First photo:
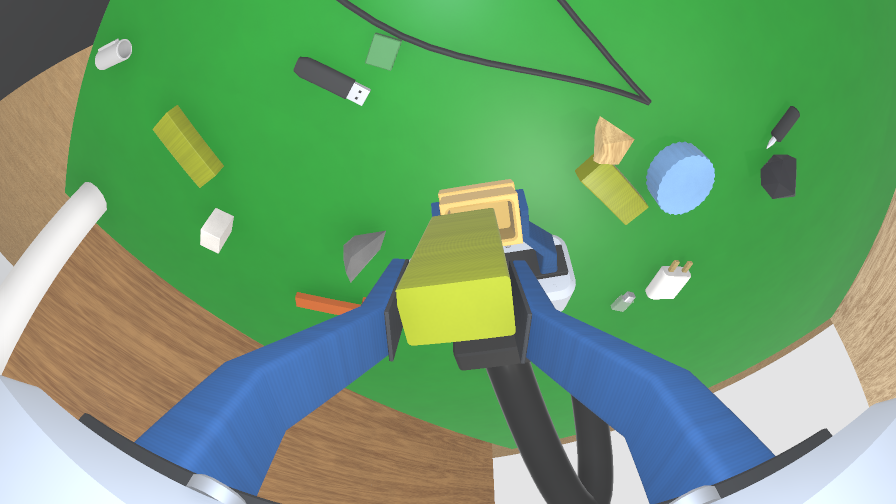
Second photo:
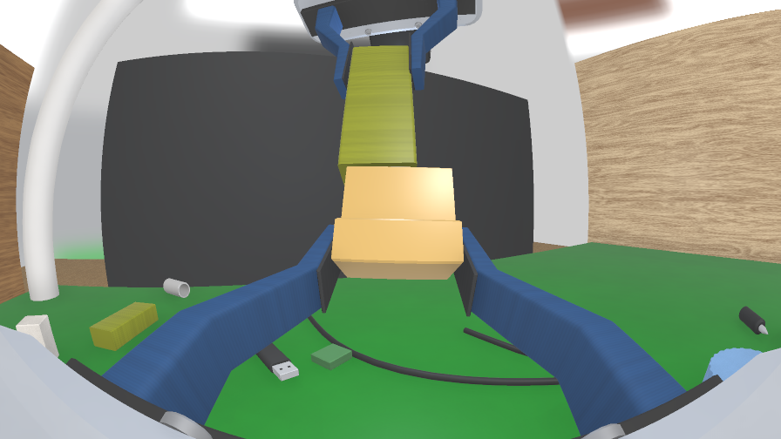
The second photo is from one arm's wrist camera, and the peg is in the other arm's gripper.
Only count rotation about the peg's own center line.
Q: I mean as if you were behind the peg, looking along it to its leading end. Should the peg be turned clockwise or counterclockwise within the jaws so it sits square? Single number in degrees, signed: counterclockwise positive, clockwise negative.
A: -10
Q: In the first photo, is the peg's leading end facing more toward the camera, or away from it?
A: Away
